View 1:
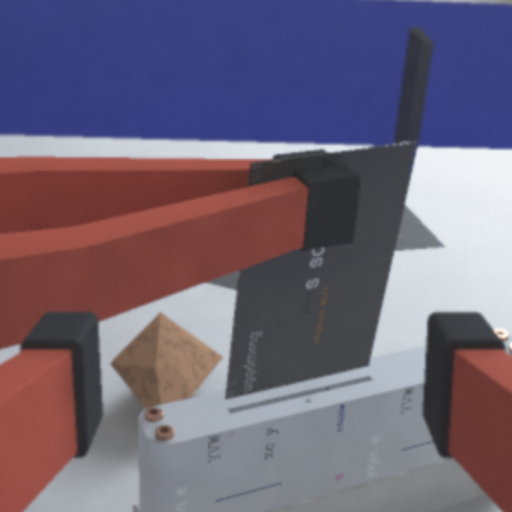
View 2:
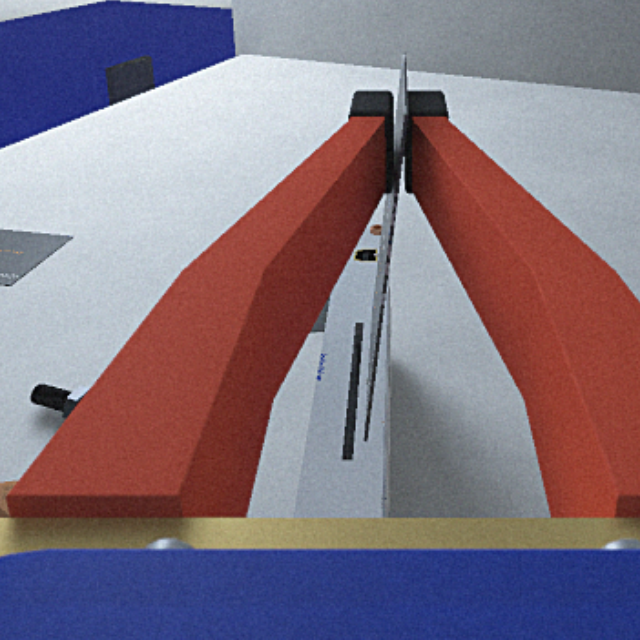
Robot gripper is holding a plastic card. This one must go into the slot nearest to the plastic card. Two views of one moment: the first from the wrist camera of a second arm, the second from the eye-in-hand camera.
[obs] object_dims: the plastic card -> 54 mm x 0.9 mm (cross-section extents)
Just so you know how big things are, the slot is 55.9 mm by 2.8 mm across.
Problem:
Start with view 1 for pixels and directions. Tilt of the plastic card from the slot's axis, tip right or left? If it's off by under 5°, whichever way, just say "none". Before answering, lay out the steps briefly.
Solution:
Tip at (299,382)
50 mm back along its center line: (320,258)
If it were straight, that would be at (312,248)
The difference has a component of 8.7 px right
At about 3.28 px/mm, that's 8.7 / 3.28 = 2.7 mm
Its back end leans asin(2.7 / 50) = 3° that way, so its tip points left
So: none
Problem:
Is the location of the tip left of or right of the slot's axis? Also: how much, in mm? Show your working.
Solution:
Tip at (299,382), slot at (302,394)
Gap along the axis ≈ 9.5 mm
Pushed straight in, it lands at (296,405)
Its miss has a component of 4.4 px left
Scale that way ≈ 2.92 px/mm
Offset = 4.4 / 2.92 = 1.5 mm
So: Left, 1.5 mm
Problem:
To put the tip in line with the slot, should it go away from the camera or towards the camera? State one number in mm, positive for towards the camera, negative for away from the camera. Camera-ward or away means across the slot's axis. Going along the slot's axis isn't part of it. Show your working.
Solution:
View 1: tip at (299,382), slot at (302,394)
View 2: tip at (370,366), slot at (354,382)
Let g be the gap along the axis, d the offset away from view 1's camera, and s the offset to the right in view 1
s ≈ -1.5 mm
In view 1 it looks 3.9 mm out along the axis: 0.82 g + 0.58 d = 3.9
In view 2 it looks 4.6 mm across the axis (right is positive): -0.82 d + 0.58 s = 4.6
Solving: g = 9.5 mm, d = -6.7 mm
So: -6.7
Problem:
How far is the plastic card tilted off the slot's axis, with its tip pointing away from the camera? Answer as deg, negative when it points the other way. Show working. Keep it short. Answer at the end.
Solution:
Tip at (299,382)
50 mm back along its center line: (320,258)
If it were straight, that would be at (312,248)
The difference has a component of 7.5 px towards the camera
At about 1.48 px/mm, that's 7.5 / 1.48 = 5.1 mm
Its back end leans asin(5.1 / 50) = 6° that way, so its tip points away from the camera
So: 6
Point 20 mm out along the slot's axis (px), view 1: (307,345)
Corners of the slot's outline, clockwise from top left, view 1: (226,409), (369,375), (373,379), (230,413)
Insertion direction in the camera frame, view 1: [-0.06, 0.86, 0.50]
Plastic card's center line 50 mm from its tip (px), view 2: (389,208)
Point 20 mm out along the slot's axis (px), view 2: (352,324)
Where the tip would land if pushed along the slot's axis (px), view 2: (370,393)
